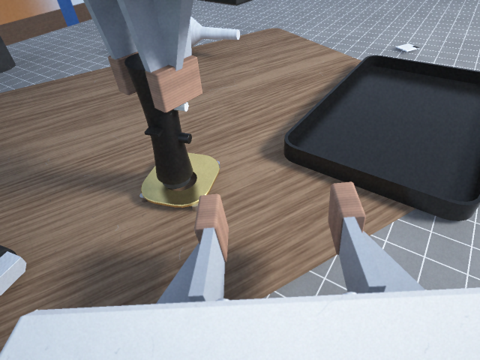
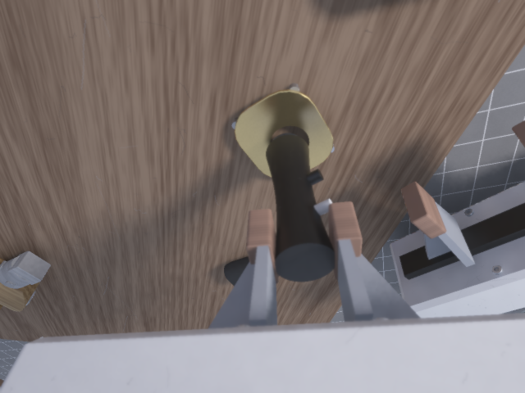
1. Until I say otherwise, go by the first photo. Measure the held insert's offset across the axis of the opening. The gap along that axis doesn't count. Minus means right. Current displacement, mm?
2.7 mm
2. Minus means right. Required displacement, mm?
-2.7 mm
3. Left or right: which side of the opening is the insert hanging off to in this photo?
left
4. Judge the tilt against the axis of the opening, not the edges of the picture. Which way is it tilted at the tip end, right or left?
left
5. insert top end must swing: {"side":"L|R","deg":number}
{"side":"L","deg":2}
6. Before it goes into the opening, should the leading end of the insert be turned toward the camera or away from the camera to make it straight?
toward
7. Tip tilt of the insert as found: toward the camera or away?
As found, the tip is tilted 3° away from the camera.
